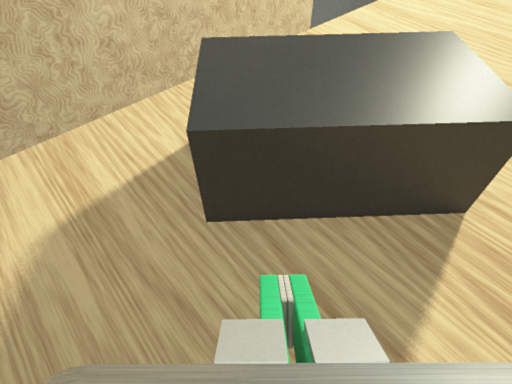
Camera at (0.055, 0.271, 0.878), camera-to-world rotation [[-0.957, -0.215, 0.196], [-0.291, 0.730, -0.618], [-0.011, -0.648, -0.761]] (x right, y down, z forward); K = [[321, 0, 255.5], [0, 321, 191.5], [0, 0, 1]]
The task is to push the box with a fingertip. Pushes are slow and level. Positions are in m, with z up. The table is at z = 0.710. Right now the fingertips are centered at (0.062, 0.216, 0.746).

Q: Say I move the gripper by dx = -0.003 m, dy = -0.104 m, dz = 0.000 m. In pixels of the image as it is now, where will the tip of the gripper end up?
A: (328, 141)

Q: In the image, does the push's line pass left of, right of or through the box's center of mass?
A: Through it

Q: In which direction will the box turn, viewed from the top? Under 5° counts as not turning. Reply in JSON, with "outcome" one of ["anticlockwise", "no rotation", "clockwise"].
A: {"outcome": "no rotation"}

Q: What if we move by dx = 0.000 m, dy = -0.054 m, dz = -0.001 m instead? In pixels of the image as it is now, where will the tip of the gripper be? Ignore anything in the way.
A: (307, 200)

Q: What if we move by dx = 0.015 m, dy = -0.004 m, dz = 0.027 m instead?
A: (249, 245)

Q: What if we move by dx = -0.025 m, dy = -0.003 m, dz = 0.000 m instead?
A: (341, 306)

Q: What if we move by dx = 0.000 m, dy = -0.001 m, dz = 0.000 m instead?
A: (283, 292)

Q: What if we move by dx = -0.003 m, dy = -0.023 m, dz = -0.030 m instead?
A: (294, 280)
